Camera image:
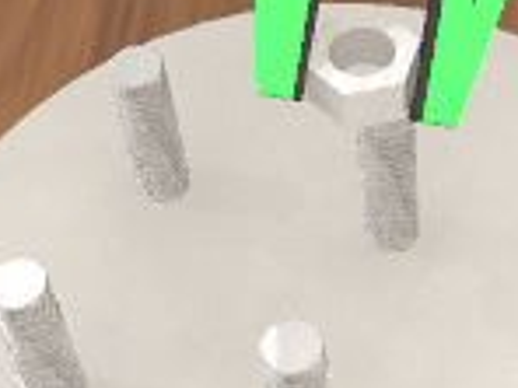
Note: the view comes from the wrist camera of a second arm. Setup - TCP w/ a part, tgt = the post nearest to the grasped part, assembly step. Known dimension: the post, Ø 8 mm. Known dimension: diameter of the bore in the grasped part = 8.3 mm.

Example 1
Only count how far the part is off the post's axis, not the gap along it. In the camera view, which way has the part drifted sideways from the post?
To the left
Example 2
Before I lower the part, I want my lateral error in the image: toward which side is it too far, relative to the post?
The left.
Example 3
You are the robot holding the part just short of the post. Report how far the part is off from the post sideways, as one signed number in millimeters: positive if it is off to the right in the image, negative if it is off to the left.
-2.3 mm
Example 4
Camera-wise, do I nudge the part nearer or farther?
farther
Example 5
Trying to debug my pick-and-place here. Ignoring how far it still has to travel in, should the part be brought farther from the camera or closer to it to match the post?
Farther
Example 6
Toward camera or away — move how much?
6.2 mm away from the camera.
